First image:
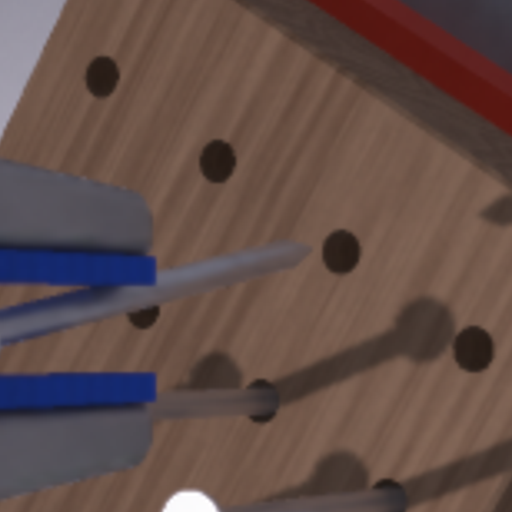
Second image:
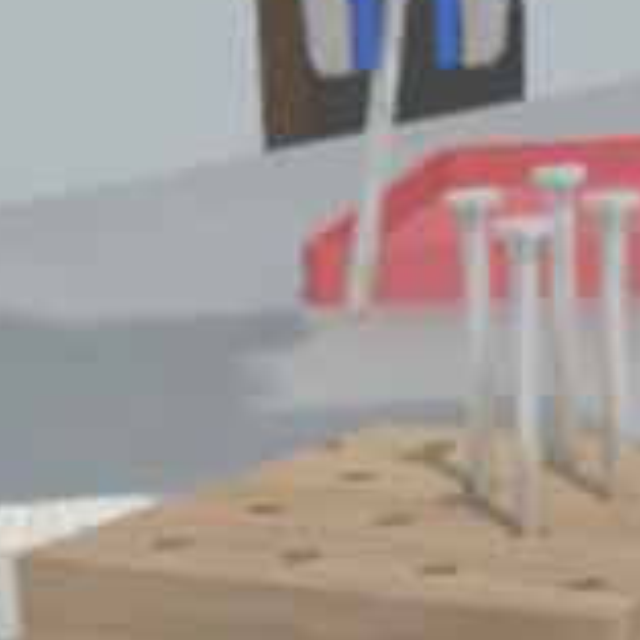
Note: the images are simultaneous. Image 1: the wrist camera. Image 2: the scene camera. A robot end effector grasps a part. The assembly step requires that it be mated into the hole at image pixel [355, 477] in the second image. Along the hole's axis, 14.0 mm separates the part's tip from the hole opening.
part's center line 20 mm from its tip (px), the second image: (377, 140)
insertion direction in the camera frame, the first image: [0.51, 0.00, 0.86]
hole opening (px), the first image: (341, 252)
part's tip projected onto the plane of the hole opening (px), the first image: (396, 253)
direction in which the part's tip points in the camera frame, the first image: [0.48, -0.16, 0.86]
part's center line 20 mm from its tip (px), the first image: (174, 283)
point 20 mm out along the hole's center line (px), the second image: (347, 286)
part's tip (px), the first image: (310, 248)
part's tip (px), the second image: (354, 334)
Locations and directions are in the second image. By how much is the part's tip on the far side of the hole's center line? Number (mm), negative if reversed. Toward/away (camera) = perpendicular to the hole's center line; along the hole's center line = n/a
5.8
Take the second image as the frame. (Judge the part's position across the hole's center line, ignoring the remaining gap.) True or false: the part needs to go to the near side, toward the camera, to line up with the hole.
True
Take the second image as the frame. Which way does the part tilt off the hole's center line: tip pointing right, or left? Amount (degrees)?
left, 9°
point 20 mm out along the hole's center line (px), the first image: (211, 244)
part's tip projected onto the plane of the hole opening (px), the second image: (359, 465)
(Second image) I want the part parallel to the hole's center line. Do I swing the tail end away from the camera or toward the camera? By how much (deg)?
toward, 1°
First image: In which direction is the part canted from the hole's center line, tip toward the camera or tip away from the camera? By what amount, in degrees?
away, 2°
